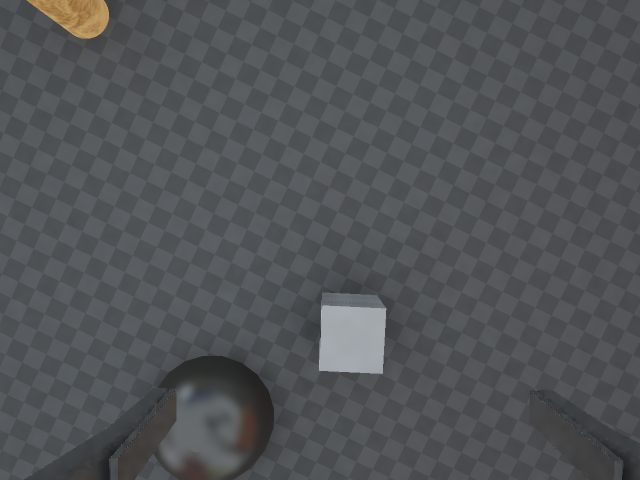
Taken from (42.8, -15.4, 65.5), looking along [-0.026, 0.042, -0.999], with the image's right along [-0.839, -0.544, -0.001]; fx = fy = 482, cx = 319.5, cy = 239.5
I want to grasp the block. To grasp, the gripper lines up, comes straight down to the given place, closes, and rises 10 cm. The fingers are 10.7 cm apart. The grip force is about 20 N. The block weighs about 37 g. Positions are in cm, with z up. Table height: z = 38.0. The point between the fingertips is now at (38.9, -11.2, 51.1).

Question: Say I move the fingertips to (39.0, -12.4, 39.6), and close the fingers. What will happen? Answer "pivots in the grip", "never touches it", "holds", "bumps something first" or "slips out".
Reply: holds

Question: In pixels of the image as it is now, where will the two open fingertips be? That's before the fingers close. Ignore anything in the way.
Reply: (249, 302) and (447, 302)
